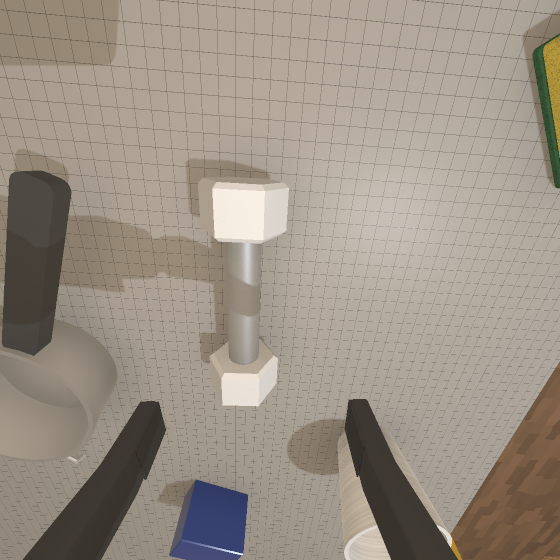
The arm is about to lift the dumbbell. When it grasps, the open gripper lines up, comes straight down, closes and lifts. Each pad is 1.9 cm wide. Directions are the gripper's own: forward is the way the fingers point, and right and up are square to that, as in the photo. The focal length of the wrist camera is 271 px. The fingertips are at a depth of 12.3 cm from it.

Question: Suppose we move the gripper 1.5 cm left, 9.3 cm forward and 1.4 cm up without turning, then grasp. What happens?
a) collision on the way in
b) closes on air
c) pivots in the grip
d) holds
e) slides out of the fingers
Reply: d

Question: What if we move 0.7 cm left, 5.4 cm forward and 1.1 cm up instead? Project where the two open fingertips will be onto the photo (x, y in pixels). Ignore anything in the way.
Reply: (181, 326) and (316, 325)

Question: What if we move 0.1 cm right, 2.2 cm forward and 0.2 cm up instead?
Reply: (181, 375) and (339, 374)
